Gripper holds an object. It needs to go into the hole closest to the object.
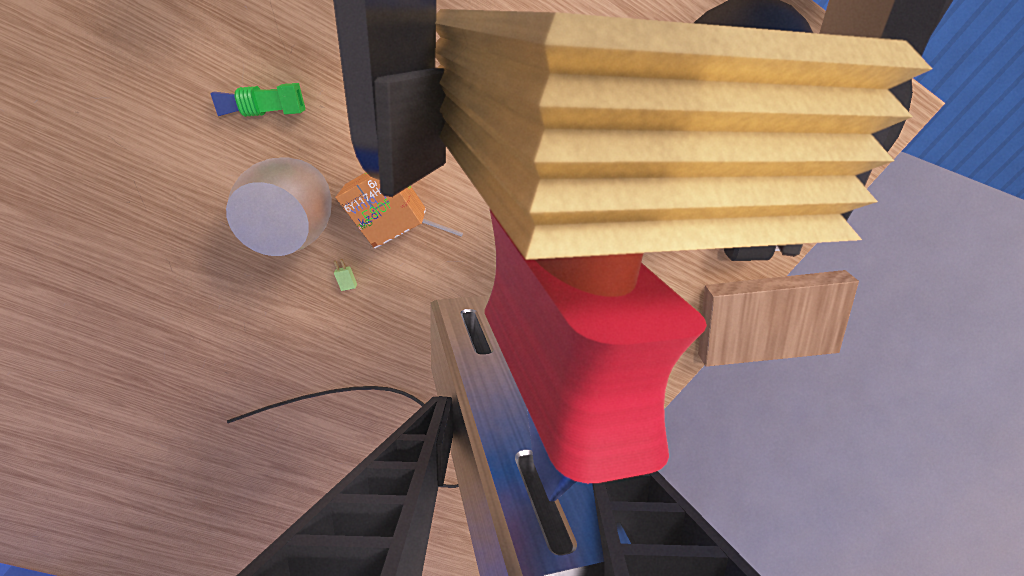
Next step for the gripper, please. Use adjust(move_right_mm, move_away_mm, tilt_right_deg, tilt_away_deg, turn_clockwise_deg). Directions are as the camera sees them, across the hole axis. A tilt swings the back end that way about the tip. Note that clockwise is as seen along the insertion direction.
adjust(0.1, 0.2, 0, 0, 0)
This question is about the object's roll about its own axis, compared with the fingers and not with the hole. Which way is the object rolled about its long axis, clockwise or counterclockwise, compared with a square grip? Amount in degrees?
counterclockwise, 30°
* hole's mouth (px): x=543, y=497
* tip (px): x=544, y=479
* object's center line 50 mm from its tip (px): x=579, y=226
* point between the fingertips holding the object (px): x=582, y=202
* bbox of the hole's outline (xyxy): [518, 452, 572, 552]
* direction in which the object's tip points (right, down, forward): [-0.07, 0.88, 0.46]
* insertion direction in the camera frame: [-0.06, 0.88, 0.46]
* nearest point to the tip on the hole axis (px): x=545, y=479
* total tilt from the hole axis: 0°
